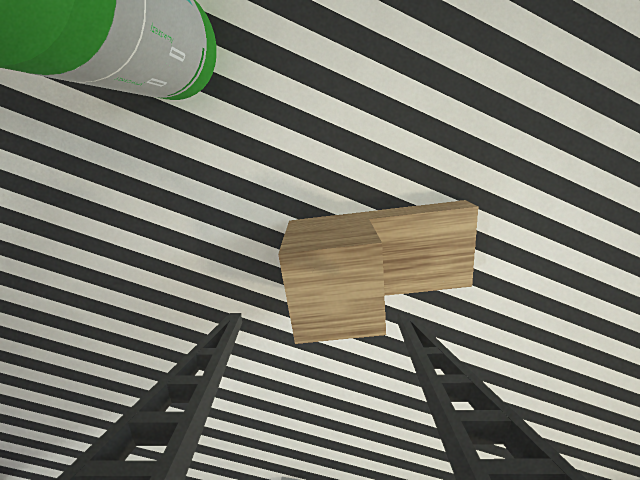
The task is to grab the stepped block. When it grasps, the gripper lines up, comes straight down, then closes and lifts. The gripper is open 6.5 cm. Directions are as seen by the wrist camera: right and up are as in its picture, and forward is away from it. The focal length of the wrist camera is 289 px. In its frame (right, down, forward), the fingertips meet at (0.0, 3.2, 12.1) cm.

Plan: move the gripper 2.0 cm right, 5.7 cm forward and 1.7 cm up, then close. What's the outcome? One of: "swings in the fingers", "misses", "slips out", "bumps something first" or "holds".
bumps something first

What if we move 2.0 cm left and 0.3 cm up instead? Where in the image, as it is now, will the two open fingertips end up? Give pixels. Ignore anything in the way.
(193, 311) and (349, 310)

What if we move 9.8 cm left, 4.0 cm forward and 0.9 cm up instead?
(84, 281) and (202, 281)

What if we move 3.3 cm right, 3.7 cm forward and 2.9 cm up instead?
(320, 246) and (440, 245)

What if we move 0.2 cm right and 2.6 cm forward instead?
(260, 303) and (388, 303)
